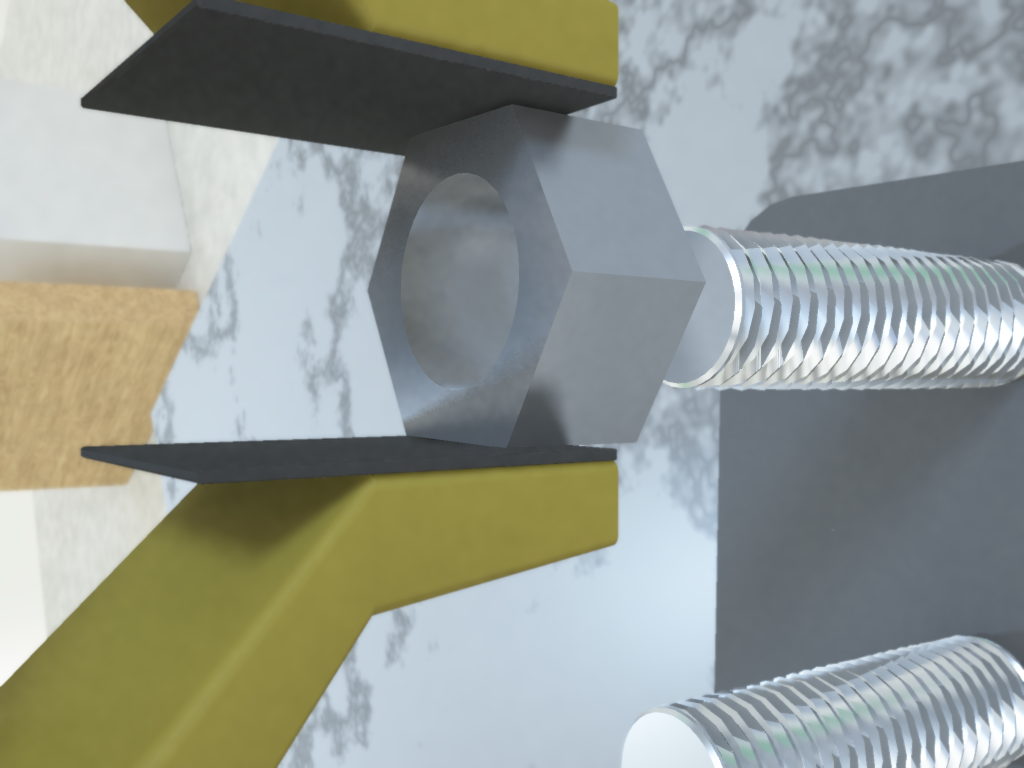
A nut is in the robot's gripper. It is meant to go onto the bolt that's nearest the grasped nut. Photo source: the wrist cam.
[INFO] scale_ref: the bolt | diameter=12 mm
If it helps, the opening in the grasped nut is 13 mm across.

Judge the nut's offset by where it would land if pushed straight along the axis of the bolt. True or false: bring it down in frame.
True
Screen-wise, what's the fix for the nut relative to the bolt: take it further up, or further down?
Take it further down on the screen.
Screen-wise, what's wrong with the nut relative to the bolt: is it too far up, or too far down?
It's too far up on the screen.
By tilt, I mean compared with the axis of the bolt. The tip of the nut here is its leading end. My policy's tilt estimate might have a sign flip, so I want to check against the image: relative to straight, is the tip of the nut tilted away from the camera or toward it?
The tip is tilted away from the camera.
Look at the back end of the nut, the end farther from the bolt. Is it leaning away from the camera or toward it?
Toward it
